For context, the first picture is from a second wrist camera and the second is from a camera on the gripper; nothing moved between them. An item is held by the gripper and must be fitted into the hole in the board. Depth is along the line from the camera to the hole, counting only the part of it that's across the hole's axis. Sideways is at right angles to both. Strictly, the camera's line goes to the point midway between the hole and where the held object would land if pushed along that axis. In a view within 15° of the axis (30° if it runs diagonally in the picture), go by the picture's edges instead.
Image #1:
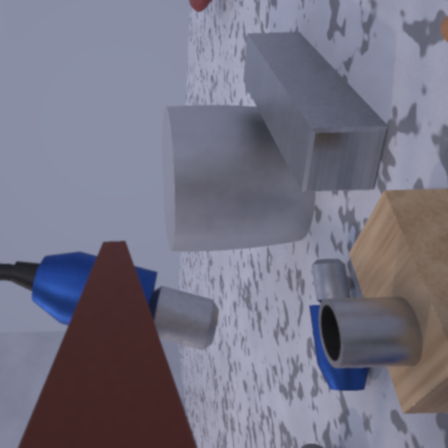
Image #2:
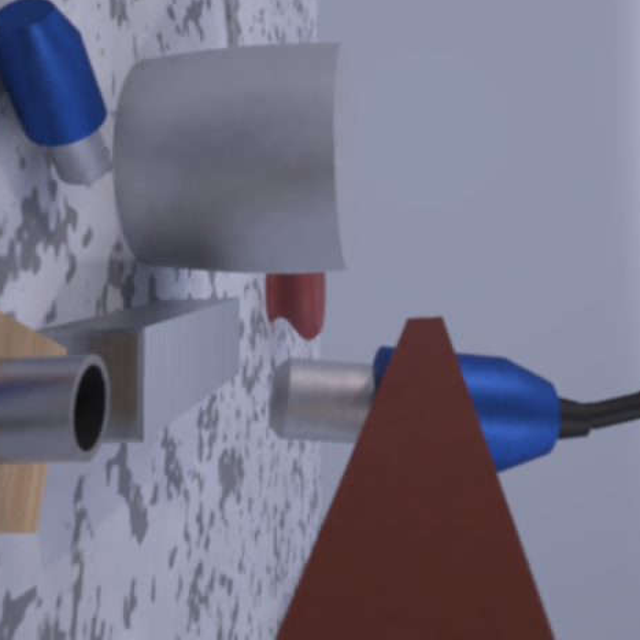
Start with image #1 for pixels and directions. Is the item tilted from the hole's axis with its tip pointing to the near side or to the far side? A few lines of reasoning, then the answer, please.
If it were straight, the item would be seen about 82° from end-on
It's seen about 85° from end-on
Its tail end leans 85 - 82 = 3° to the far side, so its tip points to the near side
Final answer: near side
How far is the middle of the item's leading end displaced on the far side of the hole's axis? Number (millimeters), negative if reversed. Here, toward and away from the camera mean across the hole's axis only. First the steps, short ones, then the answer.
Image #1: tip at [215, 326], hole at [330, 332]
Image #2: tip at [272, 396], hole at [90, 407]
Let g be the gap along the axis, d the offset away from image #1's camera, and s the offset downward in image #1
s ≈ -1.7 mm
In image #1 it looks 22.3 mm out along the axis: 0.95 g + 0.32 d = 22.3
In image #2 it looks -0.7 mm across the axis (down is positive): -0.85 d - 0.52 s = -0.7
Solving: g = 22.8 mm, d = 1.9 mm
Final answer: +1.9
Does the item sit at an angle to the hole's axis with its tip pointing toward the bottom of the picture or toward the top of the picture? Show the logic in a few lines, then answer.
Tip at [215, 326]
30 mm back along its center line: [77, 288]
If it were straight, that would be at [70, 330]
The difference has a component of 41.8 px toward the top of the picture
At about 4.98 px/mm, that's 41.8 / 4.98 = 8.4 mm
Its tail end leans asin(8.4 / 30) = 16° that way, so its tip points toward the bottom of the picture
Final answer: down
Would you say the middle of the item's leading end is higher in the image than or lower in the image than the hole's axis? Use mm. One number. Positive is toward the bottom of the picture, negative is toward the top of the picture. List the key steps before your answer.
Tip at [215, 326], hole at [330, 332]
Gap along the axis ≈ 22.9 mm
Pushed straight in, it lands at [326, 323]
Its miss has a component of 9.0 px toward the top of the picture
Scale that way ≈ 5.28 px/mm
Offset = 9.0 / 5.28 = 1.7 mm
Final answer: -1.7
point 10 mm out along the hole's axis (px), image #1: [281, 333]
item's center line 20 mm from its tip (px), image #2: [419, 407]
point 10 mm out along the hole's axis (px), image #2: [168, 405]
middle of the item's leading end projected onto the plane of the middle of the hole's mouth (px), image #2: [97, 401]
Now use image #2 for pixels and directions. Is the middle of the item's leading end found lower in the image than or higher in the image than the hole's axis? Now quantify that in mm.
0.7 mm higher
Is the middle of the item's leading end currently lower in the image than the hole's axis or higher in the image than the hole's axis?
higher
